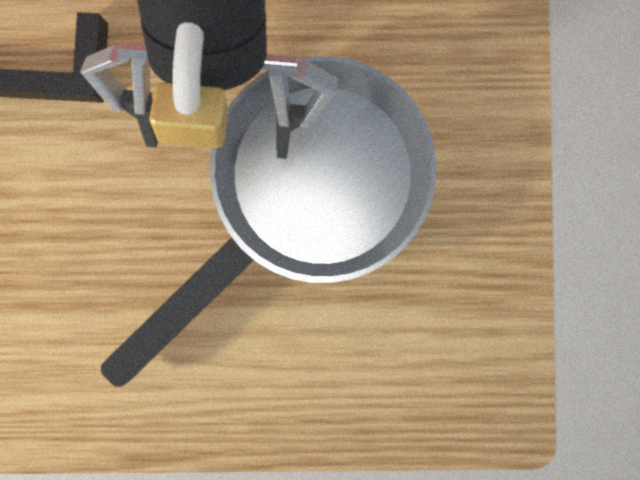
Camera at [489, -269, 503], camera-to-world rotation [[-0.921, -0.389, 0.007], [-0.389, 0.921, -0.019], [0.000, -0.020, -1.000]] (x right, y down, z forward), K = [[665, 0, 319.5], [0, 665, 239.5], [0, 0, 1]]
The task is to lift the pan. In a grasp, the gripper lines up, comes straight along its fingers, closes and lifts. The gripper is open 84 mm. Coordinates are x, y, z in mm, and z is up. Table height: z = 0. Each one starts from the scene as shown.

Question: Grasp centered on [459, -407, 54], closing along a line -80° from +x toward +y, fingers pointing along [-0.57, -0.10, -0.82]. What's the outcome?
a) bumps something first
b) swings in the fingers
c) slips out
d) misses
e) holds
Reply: d

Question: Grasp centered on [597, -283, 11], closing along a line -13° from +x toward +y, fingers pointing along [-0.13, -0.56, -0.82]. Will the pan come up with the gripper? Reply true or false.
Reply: false
